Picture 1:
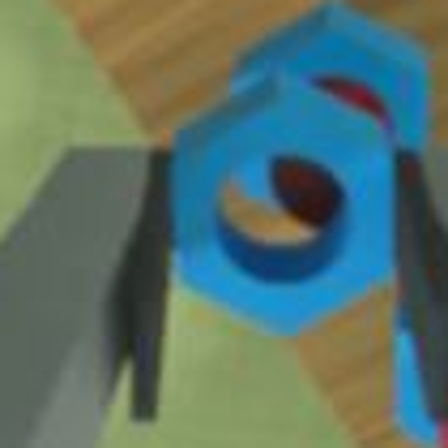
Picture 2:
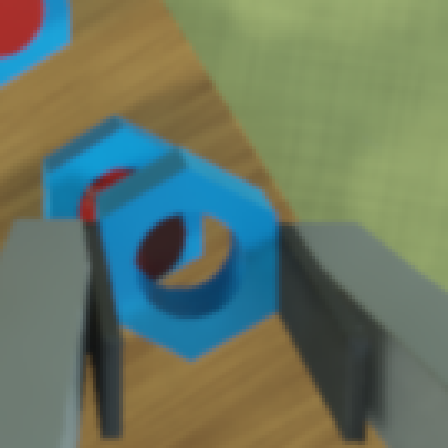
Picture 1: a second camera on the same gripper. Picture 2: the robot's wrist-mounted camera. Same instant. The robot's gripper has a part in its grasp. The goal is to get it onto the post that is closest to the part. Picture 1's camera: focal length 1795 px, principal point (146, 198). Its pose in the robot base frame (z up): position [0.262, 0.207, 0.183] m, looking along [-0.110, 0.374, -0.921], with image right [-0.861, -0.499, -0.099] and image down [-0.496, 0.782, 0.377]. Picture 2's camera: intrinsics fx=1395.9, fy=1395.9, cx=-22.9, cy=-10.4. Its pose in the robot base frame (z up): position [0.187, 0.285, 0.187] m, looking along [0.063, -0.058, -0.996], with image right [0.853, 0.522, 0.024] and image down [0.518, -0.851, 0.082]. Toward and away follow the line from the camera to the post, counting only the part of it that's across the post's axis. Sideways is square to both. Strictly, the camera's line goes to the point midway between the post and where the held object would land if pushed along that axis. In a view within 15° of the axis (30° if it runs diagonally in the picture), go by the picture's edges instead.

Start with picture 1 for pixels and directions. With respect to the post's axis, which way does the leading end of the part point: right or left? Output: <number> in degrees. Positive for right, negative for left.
-3
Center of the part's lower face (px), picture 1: (280, 182)
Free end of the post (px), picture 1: (331, 177)
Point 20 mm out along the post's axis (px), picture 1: (330, 265)
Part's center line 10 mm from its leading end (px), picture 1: (283, 219)
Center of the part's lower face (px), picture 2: (179, 237)
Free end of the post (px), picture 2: (138, 238)
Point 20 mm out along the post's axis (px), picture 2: (164, 287)
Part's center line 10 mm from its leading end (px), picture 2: (189, 265)
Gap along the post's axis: 0.9 mm
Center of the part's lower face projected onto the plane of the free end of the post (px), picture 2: (177, 235)
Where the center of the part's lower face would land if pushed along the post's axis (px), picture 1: (281, 179)

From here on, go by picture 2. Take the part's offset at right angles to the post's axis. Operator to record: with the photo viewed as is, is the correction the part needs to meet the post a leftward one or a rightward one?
Leftward

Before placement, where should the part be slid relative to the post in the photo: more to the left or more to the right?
It should be slid more to the left.
